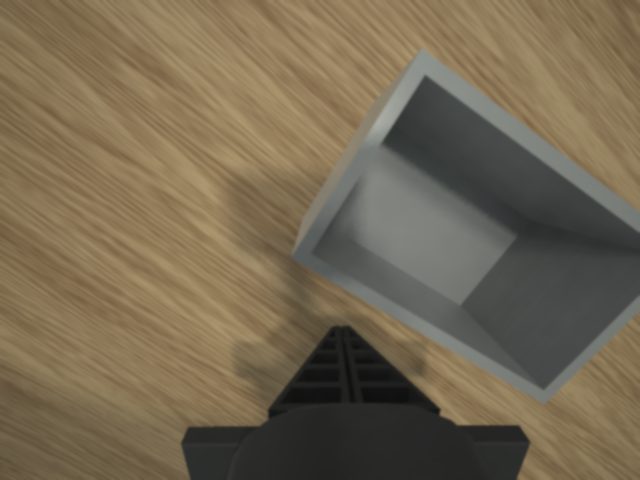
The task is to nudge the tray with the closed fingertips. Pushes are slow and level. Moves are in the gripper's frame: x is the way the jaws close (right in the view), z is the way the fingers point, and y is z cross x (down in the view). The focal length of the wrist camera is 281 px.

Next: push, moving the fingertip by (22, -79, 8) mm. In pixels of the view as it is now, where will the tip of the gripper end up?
(396, 173)

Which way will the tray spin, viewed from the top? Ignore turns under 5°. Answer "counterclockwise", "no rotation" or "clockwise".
clockwise

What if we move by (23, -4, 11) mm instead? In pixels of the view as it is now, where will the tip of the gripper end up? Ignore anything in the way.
(382, 317)

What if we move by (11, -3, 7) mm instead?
(361, 322)
